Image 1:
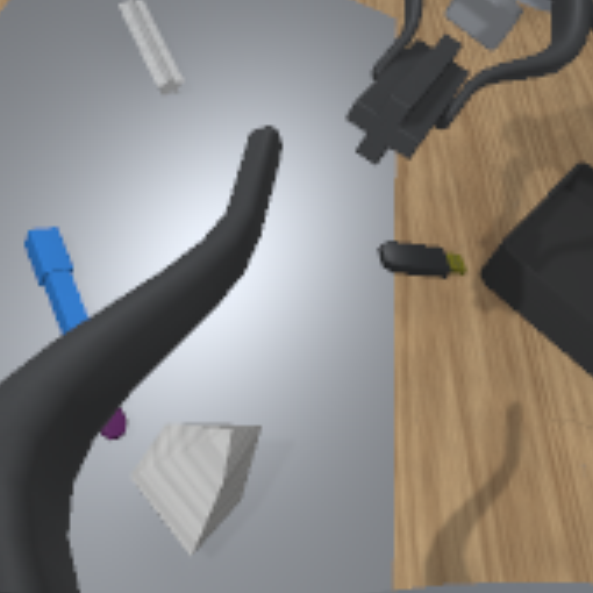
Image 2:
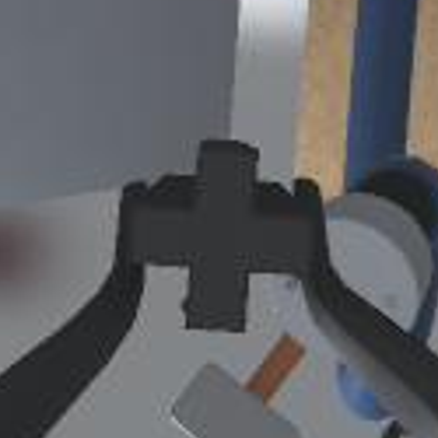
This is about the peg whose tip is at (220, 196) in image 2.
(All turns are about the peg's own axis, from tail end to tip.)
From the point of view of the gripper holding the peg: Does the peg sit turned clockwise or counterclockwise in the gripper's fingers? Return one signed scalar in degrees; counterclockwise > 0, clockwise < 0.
-5
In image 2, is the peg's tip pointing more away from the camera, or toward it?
away
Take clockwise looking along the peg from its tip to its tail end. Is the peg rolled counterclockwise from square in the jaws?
yes
